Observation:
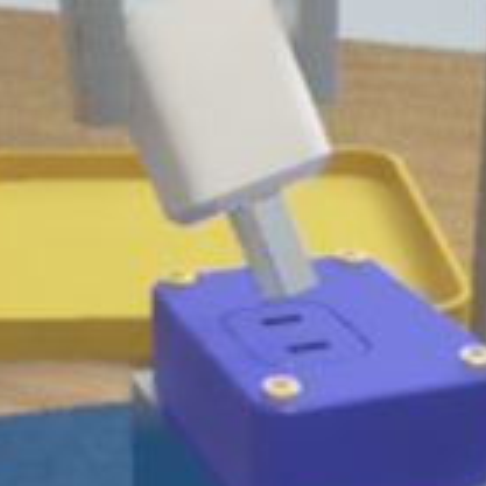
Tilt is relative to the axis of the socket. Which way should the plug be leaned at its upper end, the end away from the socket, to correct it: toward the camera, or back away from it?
Toward the camera

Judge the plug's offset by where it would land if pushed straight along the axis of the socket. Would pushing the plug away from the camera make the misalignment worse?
Yes

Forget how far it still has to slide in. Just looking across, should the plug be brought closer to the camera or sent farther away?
closer

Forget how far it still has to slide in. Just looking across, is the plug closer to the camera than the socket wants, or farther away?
farther away

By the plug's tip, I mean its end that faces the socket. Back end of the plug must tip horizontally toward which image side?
Right

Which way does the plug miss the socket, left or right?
left

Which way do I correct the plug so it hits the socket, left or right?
right
